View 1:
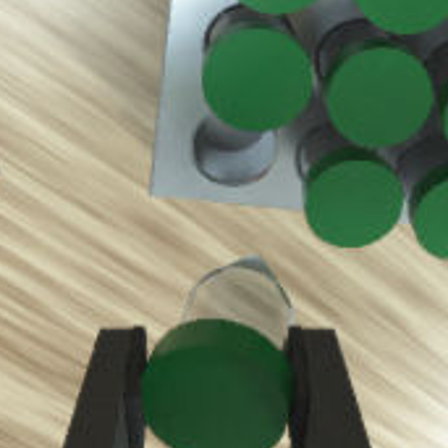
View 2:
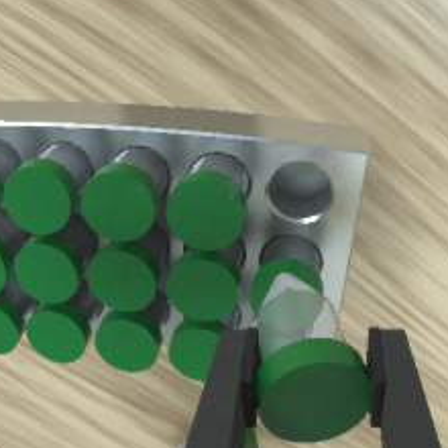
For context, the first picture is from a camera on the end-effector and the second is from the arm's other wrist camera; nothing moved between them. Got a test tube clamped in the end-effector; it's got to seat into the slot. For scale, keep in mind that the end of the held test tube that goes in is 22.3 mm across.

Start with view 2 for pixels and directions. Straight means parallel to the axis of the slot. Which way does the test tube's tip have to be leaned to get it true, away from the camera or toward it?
Away

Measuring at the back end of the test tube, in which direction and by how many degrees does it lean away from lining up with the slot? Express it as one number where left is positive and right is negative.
-13°

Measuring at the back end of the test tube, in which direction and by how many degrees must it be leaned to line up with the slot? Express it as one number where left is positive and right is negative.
+13°

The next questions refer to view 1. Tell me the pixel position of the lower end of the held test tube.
(254,265)

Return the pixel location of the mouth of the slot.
(234,147)

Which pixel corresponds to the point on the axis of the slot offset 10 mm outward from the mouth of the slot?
(236,162)

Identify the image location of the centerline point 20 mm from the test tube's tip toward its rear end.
(239,315)

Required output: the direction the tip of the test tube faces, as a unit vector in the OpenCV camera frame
[0.19, -0.59, 0.79]

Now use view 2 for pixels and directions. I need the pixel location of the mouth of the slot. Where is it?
(299,192)

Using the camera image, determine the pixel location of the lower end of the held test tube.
(284,280)

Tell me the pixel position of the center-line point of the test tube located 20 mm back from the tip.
(295,324)

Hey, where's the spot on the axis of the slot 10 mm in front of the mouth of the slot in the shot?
(298,203)

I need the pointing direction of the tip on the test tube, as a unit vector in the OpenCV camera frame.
[-0.19, -0.66, 0.73]

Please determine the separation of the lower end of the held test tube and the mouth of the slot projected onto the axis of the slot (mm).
61.2

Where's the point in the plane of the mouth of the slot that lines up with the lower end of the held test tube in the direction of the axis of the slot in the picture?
(295,192)

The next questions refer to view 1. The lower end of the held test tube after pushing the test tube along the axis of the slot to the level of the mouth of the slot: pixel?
(239,147)
